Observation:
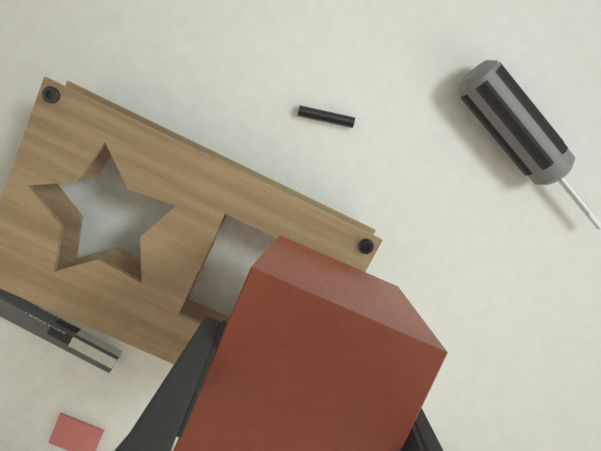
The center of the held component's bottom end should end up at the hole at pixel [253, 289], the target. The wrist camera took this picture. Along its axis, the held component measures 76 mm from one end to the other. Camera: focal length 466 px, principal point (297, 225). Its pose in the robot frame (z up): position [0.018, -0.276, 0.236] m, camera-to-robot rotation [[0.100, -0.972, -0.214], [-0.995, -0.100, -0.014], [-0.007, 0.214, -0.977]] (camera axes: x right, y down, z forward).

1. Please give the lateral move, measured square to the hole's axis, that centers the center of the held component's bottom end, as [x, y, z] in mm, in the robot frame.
[0.3, 26.6, 0.0]
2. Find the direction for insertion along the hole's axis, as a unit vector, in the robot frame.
[0.00, 0.00, -1.00]
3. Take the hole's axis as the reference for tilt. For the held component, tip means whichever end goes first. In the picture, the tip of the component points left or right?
right
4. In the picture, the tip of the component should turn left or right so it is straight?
left
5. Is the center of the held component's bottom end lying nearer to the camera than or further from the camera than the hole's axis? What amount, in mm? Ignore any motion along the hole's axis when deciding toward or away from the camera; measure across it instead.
0.2 mm further
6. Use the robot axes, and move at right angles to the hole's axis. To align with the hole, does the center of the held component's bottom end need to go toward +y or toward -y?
+y
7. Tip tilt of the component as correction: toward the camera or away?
As correction, the tip should be tilted 7° toward the camera.
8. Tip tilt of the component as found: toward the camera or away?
As found, the tip is tilted 7° away from the camera.
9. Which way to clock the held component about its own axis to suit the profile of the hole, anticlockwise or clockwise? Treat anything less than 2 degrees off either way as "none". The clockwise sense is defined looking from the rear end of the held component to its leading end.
clockwise
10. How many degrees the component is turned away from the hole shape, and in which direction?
3° counterclockwise
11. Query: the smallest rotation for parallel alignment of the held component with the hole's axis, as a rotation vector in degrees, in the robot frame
[4, -7, 0]
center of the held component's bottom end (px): (313, 317)
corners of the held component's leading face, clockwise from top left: (280, 235), (397, 286), (346, 398), (231, 348)
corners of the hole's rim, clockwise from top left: (224, 213), (331, 264), (281, 360), (178, 314)
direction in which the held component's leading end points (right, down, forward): [0.06, -0.08, 1.00]
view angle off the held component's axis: 16 degrees
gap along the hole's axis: 24.6 mm
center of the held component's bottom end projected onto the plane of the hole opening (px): (312, 295)
